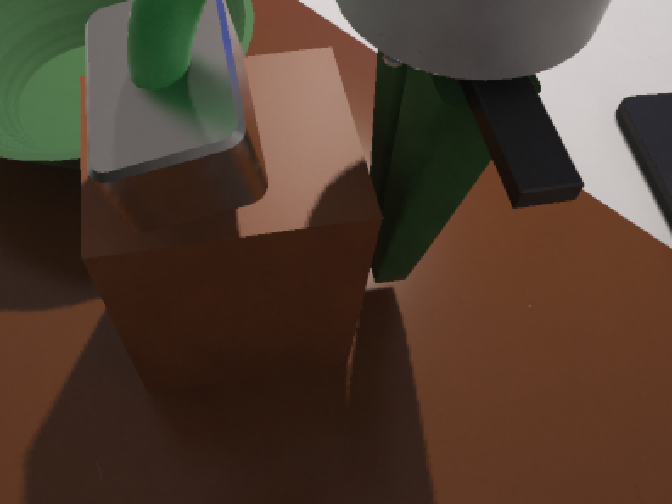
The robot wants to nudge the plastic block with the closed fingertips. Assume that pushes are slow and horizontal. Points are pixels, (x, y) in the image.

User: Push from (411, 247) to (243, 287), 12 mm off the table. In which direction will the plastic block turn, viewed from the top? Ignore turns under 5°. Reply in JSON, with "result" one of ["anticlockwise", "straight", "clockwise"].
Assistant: {"result": "straight"}
